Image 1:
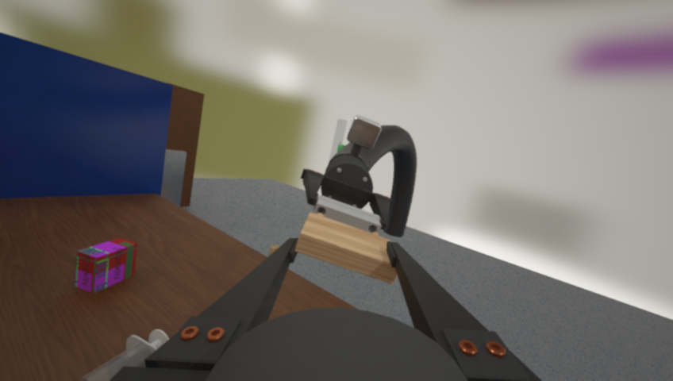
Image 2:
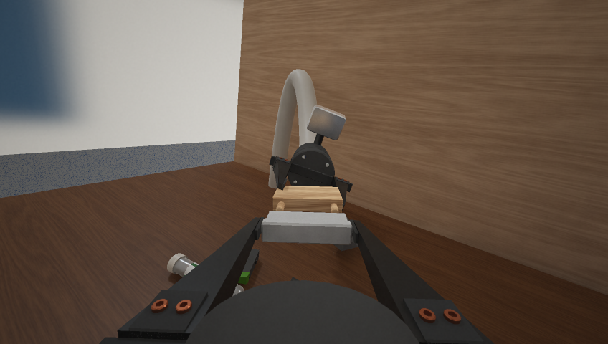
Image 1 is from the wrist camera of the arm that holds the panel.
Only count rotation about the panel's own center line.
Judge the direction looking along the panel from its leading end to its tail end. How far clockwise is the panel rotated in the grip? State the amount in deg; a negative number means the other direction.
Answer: -18
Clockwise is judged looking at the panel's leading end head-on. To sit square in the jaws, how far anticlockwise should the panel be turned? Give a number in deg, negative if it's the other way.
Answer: -18
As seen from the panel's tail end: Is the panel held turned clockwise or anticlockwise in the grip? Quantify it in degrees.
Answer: Clockwise, 18 degrees
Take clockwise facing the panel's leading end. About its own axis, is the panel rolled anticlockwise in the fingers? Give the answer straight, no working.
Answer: Yes
